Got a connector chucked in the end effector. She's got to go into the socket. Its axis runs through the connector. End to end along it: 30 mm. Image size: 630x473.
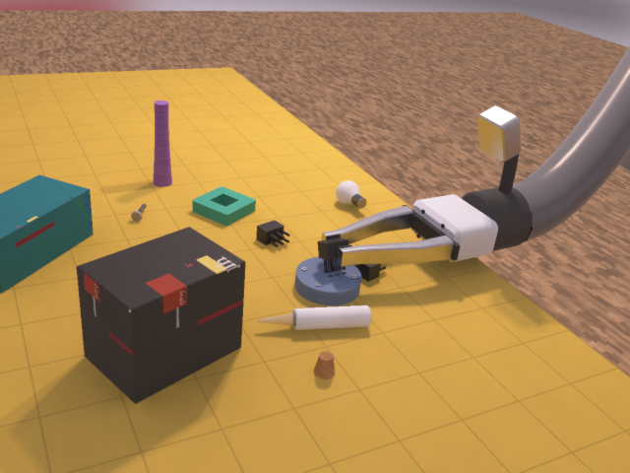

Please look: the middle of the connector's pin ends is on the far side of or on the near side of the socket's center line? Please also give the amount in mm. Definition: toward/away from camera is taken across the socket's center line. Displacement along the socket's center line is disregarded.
0.0 mm

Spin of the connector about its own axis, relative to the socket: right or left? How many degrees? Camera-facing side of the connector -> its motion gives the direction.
0.0°

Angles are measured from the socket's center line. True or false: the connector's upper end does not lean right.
true

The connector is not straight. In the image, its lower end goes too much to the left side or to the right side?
right

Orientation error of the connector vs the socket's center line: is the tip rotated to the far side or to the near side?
Near side

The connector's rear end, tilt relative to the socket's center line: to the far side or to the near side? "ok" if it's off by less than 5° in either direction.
Far side

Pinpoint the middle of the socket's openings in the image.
(334, 272)

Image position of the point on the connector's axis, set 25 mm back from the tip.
(333, 245)

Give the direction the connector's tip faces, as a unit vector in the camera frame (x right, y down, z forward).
[0.08, 0.98, 0.17]

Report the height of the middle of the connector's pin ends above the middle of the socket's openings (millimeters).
2.2 mm

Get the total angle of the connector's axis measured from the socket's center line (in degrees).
21.5°
